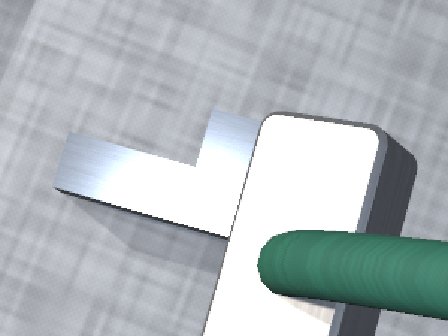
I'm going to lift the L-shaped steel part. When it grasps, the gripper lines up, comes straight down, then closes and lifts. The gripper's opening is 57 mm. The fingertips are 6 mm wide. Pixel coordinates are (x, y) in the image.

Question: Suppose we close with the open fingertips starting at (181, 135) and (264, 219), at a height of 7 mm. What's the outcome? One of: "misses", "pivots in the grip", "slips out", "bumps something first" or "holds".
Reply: pivots in the grip
